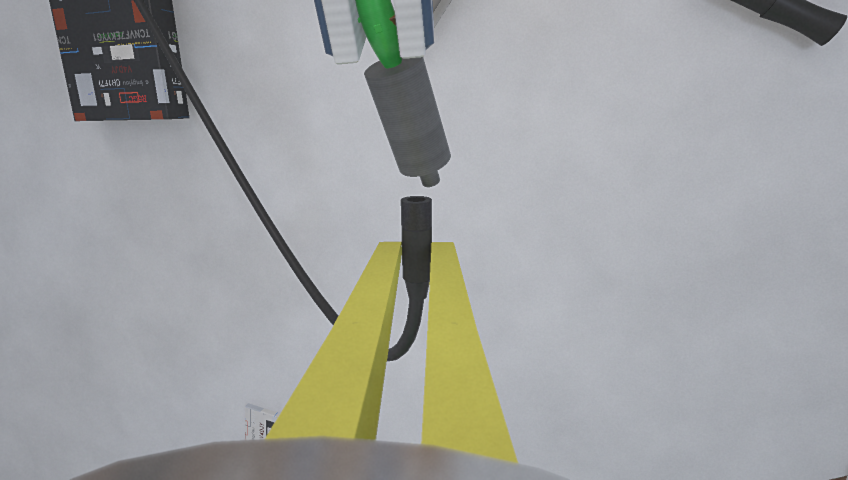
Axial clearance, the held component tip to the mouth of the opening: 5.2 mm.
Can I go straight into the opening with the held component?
No. Swing the held component's tail end 16° right and 20° away from the camera, pivoting on its tip. Move the held component 4.3 mm left and 1.3 mm away from the camera. Then slide it straight in.

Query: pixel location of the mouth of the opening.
x=416, y=199

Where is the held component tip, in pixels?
x=431, y=182

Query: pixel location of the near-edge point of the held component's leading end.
x=432, y=186

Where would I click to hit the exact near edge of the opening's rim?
x=416, y=201

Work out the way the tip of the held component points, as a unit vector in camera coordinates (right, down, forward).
[0.28, 0.75, 0.60]

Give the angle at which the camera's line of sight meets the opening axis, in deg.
76°

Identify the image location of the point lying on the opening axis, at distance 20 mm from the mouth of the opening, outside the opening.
x=415, y=126

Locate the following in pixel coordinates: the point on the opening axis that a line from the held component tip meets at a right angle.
x=415, y=181

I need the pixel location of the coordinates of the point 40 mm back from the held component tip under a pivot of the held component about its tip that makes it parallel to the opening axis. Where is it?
x=430, y=23

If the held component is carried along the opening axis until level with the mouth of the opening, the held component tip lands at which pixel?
x=431, y=200
